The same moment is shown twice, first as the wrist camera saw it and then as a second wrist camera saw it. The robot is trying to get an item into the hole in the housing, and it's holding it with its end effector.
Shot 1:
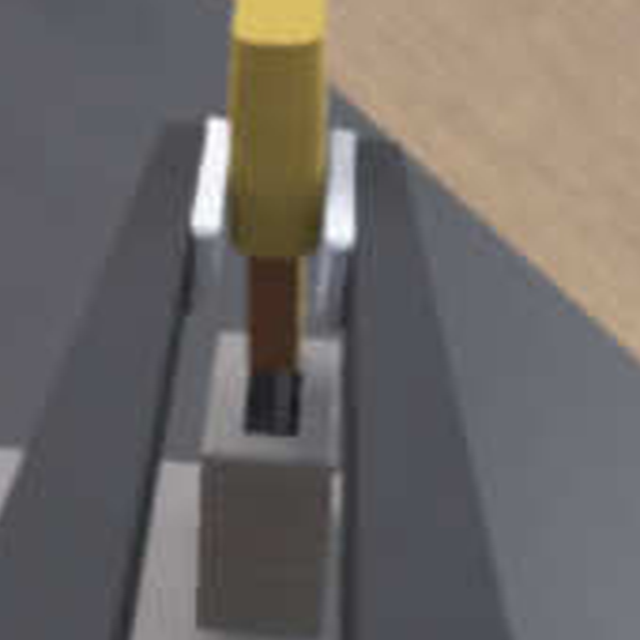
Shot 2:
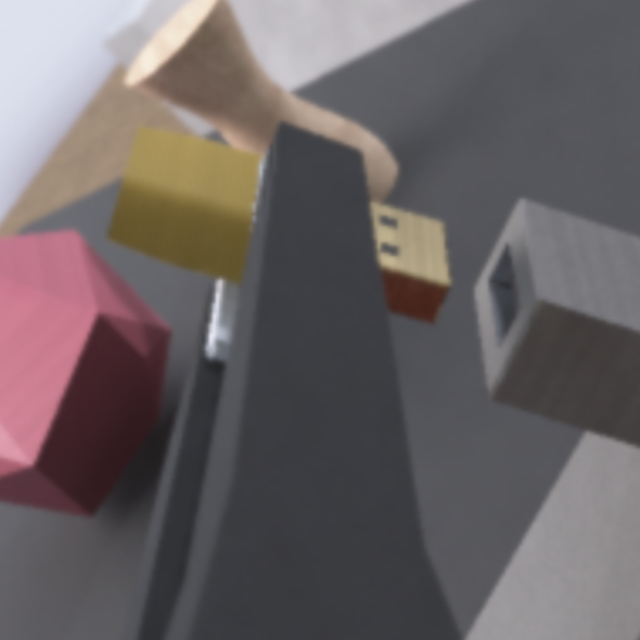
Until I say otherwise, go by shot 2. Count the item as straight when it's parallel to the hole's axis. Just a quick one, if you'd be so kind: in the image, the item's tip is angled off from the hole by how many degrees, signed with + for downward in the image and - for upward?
-2°

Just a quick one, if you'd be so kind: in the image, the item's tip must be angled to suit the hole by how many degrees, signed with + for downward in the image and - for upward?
+2°

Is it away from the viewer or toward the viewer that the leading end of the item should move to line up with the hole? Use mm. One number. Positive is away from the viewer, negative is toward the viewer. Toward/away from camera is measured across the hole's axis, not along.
-0.1

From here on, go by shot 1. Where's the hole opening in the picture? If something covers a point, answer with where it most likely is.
[273, 393]

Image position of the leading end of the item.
[277, 333]

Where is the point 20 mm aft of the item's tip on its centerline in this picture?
[279, 128]

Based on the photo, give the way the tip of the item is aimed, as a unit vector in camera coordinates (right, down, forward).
[0.02, 0.87, 0.49]

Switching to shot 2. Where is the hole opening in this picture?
[503, 294]

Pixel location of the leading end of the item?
[439, 272]

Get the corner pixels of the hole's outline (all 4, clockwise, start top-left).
[508, 239], [520, 308], [498, 351], [487, 281]

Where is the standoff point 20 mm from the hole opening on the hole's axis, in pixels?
[300, 227]

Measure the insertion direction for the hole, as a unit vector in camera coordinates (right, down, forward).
[0.95, 0.31, 0.08]

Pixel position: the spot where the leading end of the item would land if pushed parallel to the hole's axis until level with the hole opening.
[503, 293]

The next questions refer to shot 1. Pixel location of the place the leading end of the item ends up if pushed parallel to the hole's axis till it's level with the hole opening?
[273, 392]
